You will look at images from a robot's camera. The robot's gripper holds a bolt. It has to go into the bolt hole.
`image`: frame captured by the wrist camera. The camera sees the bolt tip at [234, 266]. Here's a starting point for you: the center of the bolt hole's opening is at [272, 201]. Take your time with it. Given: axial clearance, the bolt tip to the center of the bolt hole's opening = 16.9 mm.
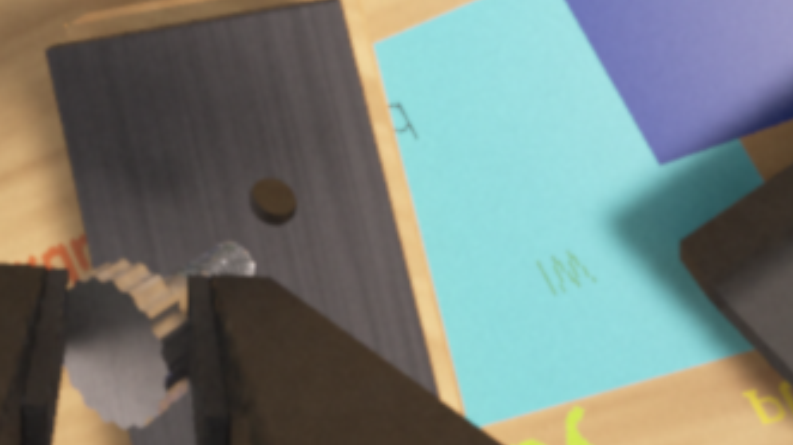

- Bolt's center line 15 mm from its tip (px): [164, 313]
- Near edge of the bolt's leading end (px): [240, 245]
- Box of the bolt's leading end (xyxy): [214, 241, 255, 291]
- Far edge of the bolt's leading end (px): [228, 286]
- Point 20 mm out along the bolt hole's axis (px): [252, 265]
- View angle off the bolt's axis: 38°
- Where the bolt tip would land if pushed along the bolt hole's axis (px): [254, 212]
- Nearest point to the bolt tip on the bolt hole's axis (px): [255, 254]
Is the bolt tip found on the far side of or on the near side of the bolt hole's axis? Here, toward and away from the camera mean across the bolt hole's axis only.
Far side
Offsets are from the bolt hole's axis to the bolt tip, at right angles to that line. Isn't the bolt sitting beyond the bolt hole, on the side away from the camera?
Yes
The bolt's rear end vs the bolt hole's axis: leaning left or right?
Left
